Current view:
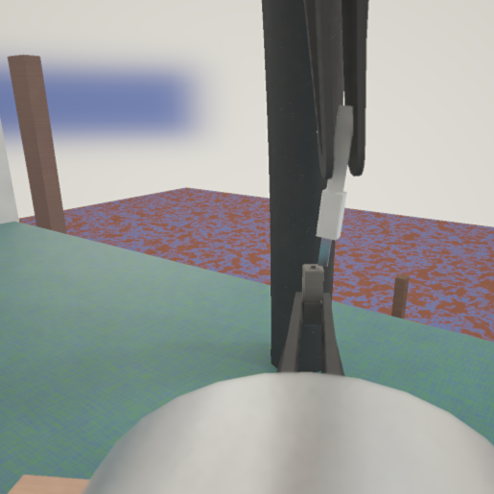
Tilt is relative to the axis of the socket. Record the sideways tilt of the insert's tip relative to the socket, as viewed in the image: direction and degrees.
Left, 5°
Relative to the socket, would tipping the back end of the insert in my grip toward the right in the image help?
No
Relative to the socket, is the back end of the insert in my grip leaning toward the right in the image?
Yes
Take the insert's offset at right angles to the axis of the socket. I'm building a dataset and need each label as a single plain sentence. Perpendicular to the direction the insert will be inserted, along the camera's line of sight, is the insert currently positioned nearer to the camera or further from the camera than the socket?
It is positioned nearer to the camera.
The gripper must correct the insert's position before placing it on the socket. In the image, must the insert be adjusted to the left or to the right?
To the left
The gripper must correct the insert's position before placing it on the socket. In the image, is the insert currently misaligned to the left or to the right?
To the right
